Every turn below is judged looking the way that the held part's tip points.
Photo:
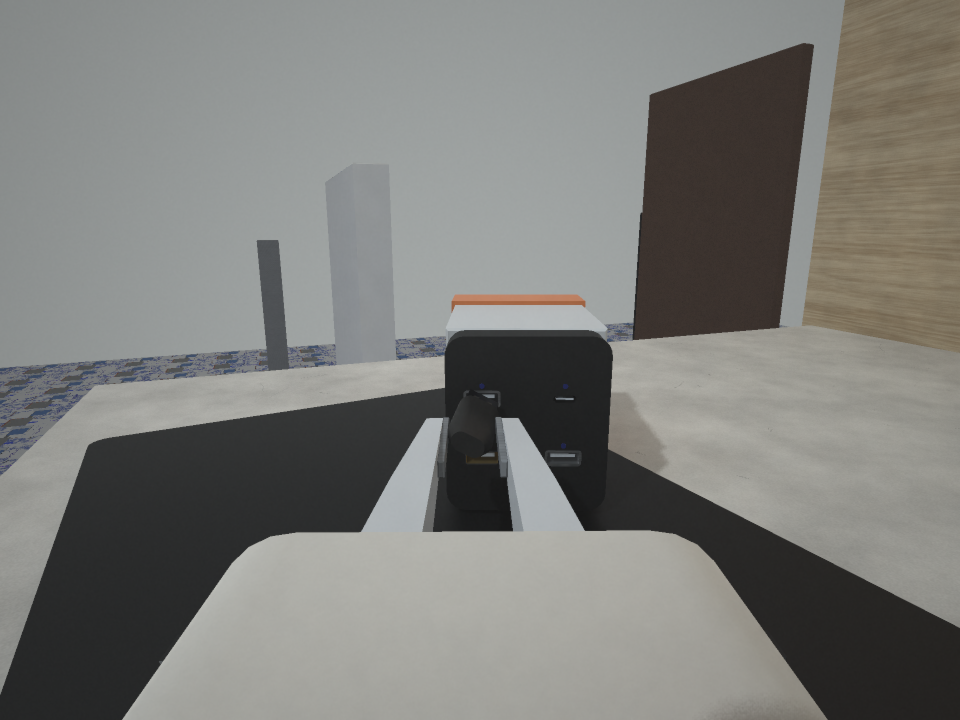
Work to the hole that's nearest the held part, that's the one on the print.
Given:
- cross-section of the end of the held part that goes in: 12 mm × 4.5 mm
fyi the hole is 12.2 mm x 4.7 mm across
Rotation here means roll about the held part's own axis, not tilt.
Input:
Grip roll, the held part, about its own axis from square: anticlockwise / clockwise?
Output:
clockwise
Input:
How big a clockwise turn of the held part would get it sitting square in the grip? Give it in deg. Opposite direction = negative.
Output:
-26
